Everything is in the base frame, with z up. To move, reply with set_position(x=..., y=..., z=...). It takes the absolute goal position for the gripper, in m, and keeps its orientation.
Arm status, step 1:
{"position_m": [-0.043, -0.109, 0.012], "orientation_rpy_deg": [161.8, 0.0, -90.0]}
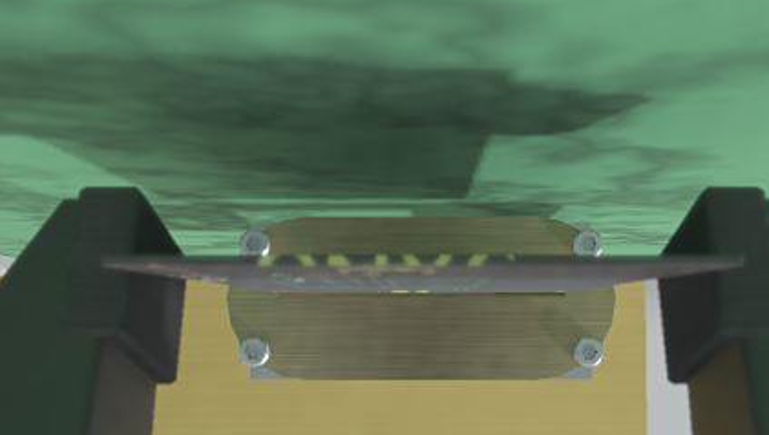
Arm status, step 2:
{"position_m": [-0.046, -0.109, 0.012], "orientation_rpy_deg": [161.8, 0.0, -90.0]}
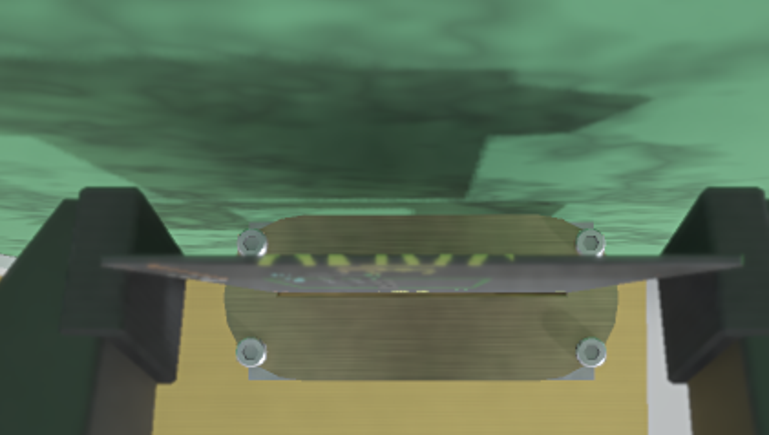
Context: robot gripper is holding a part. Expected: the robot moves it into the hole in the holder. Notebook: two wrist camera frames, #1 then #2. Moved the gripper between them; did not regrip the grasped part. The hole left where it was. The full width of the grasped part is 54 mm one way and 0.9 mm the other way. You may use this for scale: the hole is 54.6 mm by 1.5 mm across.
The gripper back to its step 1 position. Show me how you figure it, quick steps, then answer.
Now at [-0.046, -0.109, 0.012]
Move by [0.003, 0.000, 0.000]
x: -0.046 + 0.003 = -0.043
y: -0.109 + 0.000 = -0.109
z: 0.012 + 0.000 = 0.012
=> set_position(x=-0.043, y=-0.109, z=0.012)

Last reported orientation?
[161.8, 0.0, -90.0]

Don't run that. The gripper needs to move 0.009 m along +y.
set_position(x=-0.046, y=-0.100, z=0.012)
